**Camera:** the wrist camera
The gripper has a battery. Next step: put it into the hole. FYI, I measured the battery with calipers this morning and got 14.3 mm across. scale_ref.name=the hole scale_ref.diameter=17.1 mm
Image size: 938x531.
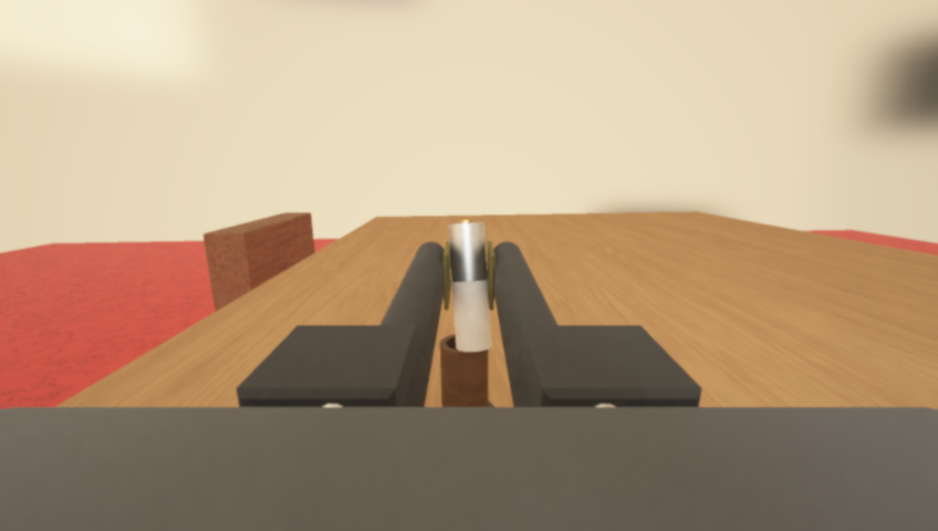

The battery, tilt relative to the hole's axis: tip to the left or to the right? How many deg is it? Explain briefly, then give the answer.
Tip at (474, 347)
50 mm back along its center line: (466, 223)
If it were straight, that would be at (472, 224)
The difference has a component of 6.5 px to the left
At about 2.58 px/mm, that's 6.5 / 2.58 = 2.5 mm
Its rear end leans asin(2.5 / 50) = 3° that way, so its tip points to the right
Answer: 3° right
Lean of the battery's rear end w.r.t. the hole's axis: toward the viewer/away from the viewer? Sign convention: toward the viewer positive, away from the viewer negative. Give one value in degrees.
-10
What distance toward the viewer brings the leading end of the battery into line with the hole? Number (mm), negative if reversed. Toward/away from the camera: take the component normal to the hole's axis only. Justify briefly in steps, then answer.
Tip at (474, 347), hole at (463, 342)
Gap along the axis ≈ 9.9 mm
Pushed straight in, it lands at (474, 370)
Its miss has a component of 27.5 px toward the viewer
Scale that way ≈ 0.98 px/mm
Offset = 27.5 / 0.98 = 28.1 mm
Answer: -28.1
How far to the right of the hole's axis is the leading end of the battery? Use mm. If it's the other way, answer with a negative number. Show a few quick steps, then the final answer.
Tip at (474, 347), hole at (463, 342)
Gap along the axis ≈ 9.9 mm
Pushed straight in, it lands at (474, 370)
Its miss has a component of 9.9 px to the right
Scale that way ≈ 2.26 px/mm
Offset = 9.9 / 2.26 = 4.4 mm
Answer: 4.4
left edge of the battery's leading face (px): (456, 348)
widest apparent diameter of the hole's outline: 36 px
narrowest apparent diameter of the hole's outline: 15 px
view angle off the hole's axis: 67°
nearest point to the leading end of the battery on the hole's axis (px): (463, 322)
